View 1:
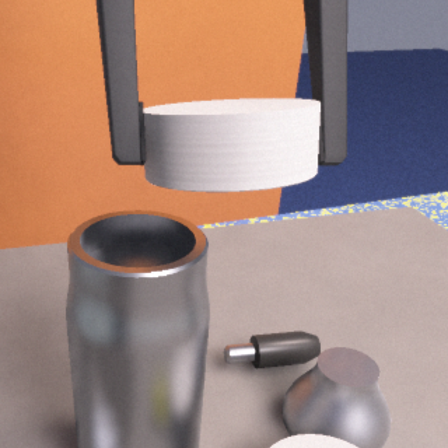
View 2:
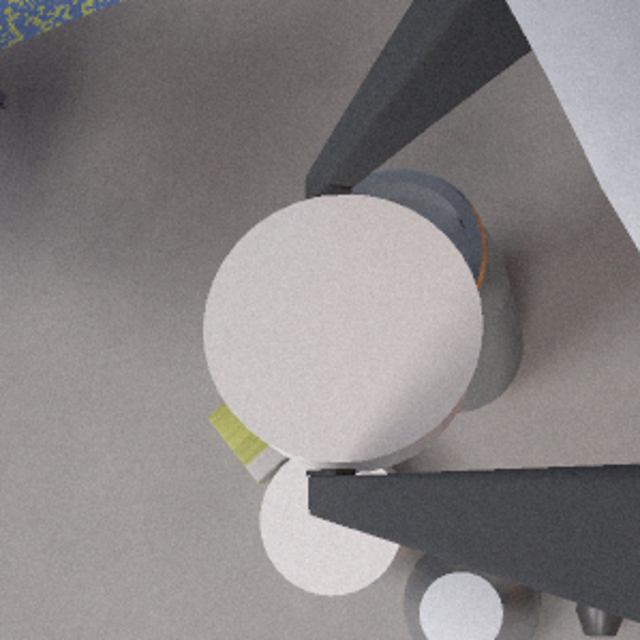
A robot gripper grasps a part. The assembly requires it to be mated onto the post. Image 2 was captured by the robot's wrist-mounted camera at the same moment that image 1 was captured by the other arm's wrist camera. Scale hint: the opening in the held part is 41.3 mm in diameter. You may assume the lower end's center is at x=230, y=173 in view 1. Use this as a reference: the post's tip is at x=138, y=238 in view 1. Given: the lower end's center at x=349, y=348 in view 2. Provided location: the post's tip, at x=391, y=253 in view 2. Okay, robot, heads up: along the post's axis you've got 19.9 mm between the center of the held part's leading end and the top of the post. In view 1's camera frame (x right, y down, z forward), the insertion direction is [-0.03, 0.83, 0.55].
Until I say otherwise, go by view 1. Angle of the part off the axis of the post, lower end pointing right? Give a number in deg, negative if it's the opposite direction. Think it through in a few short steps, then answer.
Lower end at x=230, y=173
10 mm back along its center line: x=229, y=135
If it were straight, that would be at x=233, y=136
The difference has a component of 3.3 px left
At about 3.8 px/mm, that's 3.3 / 3.8 = 0.9 mm
Its tail end leans asin(0.9 / 10) = 5° that way, so its lower end points right
Final answer: 5

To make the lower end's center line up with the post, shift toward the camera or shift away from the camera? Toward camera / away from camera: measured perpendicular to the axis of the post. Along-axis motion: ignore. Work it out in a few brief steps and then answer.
View 1: lower end at x=230, y=173, post at x=138, y=238
View 2: lower end at x=349, y=348, post at x=391, y=253
Let g be the gap along the axis, d the offset away from view 1's camera, and s the offset to the right in view 1
s ≈ 24.9 mm
In view 1 it looks 17.6 mm out along the axis: 0.89 g + 0.46 d - 0.04 s = 17.6
In view 2 it looks -9.9 mm out along the axis: 0.38 g - 0.66 d - 0.65 s = -9.9
Solving: g = 19.9 mm, d = 1.9 mm
Final answer: Toward

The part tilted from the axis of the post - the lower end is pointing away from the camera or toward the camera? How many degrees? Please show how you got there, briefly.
If it were straight, the part would be seen about 70° from end-on
It's seen about 79° from end-on
Its tail end leans 79 - 70 = 9° away from the camera, so its lower end points toward the camera
Final answer: Toward, 9°
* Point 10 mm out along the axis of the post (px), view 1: x=138, y=206
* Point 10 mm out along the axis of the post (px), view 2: x=380, y=238
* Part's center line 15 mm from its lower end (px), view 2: x=342, y=326
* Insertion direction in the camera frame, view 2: [0.33, 0.04, 0.94]
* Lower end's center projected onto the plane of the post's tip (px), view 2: x=375, y=367
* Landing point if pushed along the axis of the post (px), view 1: x=224, y=239

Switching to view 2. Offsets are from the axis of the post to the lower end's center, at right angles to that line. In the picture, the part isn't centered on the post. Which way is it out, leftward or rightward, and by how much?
Leftward, 3.9 mm

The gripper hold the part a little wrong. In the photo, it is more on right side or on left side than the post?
Left side

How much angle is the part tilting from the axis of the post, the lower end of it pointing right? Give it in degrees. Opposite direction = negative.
-11
